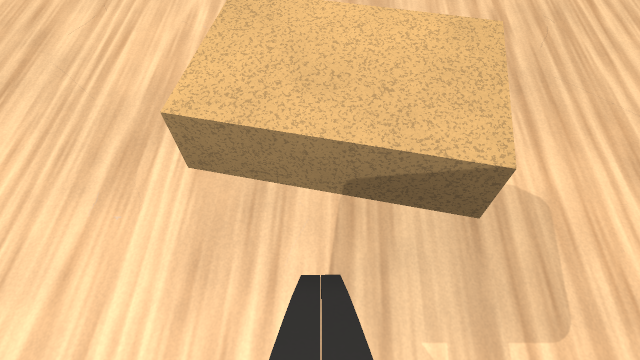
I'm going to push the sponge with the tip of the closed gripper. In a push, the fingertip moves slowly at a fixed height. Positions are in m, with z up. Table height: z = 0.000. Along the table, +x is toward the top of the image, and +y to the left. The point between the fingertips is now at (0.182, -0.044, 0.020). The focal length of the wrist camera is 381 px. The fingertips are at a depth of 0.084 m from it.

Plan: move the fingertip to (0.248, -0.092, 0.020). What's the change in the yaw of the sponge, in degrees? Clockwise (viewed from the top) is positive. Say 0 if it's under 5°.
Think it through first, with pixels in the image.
The push goes from (320, 283) to (473, 78).
In the image, it goes mostly up.
The center of mass is at (345, 94). Projected to the push's height, it's at (346, 77).
The push's line passes right of the center of mass.
Pushing up, right of the center of mass, turns it counterclockwise.
Answer: -34
